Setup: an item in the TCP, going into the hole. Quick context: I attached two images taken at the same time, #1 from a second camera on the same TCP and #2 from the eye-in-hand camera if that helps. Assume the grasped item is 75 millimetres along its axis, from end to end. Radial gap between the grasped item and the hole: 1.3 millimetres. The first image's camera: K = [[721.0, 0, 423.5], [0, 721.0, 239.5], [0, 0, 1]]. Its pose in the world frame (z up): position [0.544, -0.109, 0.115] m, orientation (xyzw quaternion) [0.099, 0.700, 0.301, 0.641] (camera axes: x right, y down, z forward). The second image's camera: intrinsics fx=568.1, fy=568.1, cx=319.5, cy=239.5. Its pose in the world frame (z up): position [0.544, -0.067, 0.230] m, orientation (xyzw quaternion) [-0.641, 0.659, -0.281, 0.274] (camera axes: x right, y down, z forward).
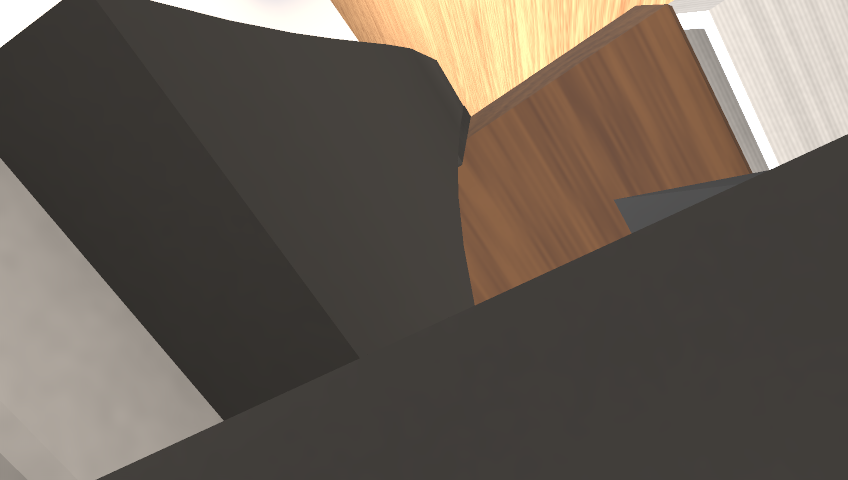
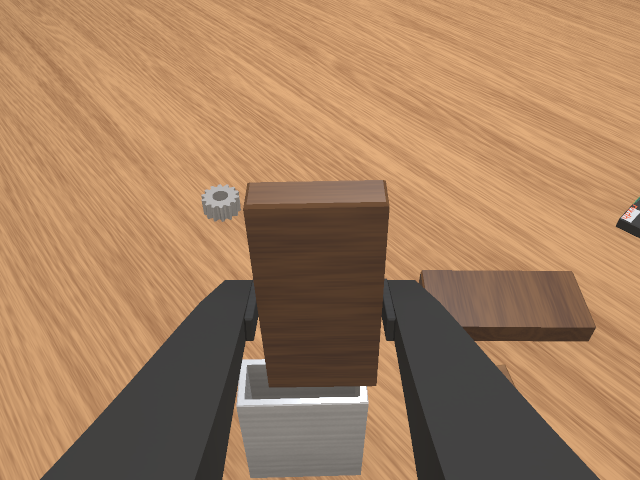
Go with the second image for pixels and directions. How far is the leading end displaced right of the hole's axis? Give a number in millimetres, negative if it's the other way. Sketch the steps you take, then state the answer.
Leading end at x=322, y=374, hole at x=302, y=380
Gap along the axis ≈ 0.7 mm
Pushed straight in, it lands at x=322, y=375
Its miss has a component of 20.3 px right
Scale that way ≈ 3.02 px/mm
Offset = 20.3 / 3.02 = 6.7 mm
So: 6.7
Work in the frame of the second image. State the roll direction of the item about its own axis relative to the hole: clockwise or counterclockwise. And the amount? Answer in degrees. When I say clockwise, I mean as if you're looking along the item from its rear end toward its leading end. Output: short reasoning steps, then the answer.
Across its leading end, its midline runs from x=272, y=375 to x=372, y=374
Matched to the hole, that would run from x=272, y=376 to x=372, y=372
So it's rolled about 2° clockwise
So: clockwise, 2°
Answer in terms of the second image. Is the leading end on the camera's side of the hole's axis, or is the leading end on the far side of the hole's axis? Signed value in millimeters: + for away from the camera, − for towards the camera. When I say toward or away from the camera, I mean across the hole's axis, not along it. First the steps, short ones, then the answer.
The second image: leading end at x=322, y=374, hole at x=302, y=380
The first image: leading end at x=704, y=101, hole at x=730, y=136
Let g be the gap along the axis, d the offset away from the second image's camera, and s the offset to the right in the second image
s ≈ 6.7 mm
In the second image it looks 1.5 mm out along the axis: 0.54 g + 0.84 d - 0.03 s = 1.5
In the first image it looks 0.1 mm out along the axis: 0.92 g + 0.36 d - 0.16 s = 0.1
Solving: g = 0.6 mm, d = 1.6 mm
So: 1.6
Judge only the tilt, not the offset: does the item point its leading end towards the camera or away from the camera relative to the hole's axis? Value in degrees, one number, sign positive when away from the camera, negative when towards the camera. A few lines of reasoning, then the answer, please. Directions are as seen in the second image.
If it were straight, the item would be seen about 33° from end-on
It's seen about 35° from end-on
Its rear end leans 35 - 33 = 2° away from the camera, so its leading end points towards the camera
So: -2
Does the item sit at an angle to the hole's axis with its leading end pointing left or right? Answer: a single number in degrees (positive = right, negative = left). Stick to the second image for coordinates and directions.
1
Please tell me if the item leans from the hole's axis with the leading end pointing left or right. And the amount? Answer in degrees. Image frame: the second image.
right, 1°
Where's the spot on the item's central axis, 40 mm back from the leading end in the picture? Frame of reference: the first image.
x=488, y=244
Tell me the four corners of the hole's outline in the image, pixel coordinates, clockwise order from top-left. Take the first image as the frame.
x=659, y=31, x=704, y=28, x=803, y=242, x=752, y=223
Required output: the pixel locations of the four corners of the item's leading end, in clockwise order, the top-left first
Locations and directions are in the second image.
x=273, y=364, x=371, y=362, x=373, y=385, x=271, y=386
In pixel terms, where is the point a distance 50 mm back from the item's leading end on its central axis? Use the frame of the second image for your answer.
x=318, y=266
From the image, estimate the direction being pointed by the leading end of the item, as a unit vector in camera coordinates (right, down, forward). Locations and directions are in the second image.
[0.02, 0.75, 0.66]
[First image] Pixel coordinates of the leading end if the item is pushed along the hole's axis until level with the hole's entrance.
x=708, y=98
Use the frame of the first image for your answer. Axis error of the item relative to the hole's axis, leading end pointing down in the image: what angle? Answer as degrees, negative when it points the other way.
0
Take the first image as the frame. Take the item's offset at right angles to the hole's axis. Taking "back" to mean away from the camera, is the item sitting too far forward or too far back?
too far forward
